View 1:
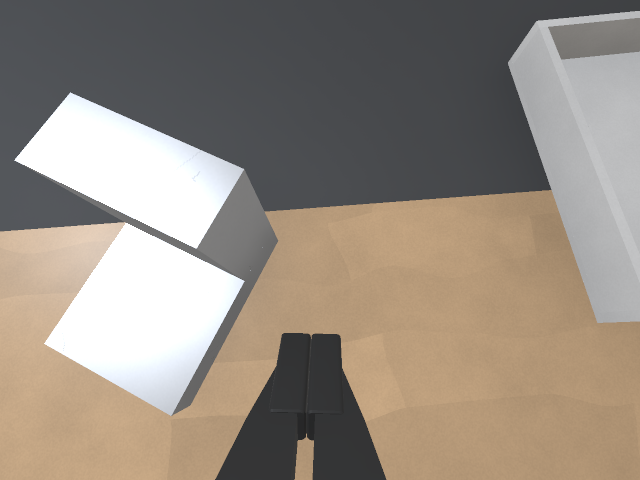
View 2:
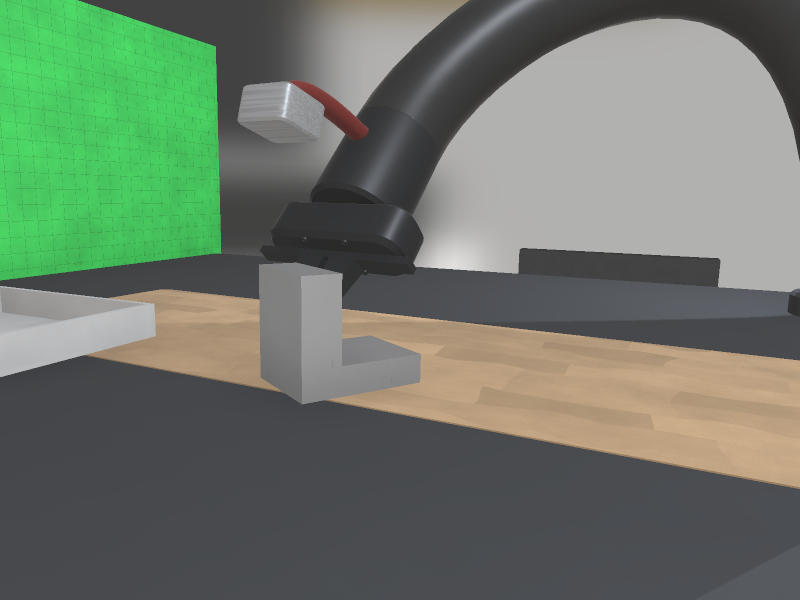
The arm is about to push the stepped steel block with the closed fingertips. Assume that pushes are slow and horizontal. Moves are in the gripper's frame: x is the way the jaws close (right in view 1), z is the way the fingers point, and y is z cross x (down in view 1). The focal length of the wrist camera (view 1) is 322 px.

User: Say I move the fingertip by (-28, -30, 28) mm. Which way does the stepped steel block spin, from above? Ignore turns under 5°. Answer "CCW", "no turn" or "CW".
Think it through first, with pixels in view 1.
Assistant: The push goes from (311, 346) to (245, 239).
In view 1, it goes mostly up.
The center of mass is at (172, 251). Projected to the push's height, it's at (186, 258).
The push's line passes right of the center of mass.
Pushing up, right of the center of mass, turns it counterclockwise.
Answer: CCW

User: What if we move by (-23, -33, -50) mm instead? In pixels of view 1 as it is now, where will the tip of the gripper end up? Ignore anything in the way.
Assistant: (174, 415)

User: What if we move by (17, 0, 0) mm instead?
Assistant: (357, 347)

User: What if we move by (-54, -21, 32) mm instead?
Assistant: (188, 251)

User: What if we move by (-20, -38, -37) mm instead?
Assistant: (213, 338)
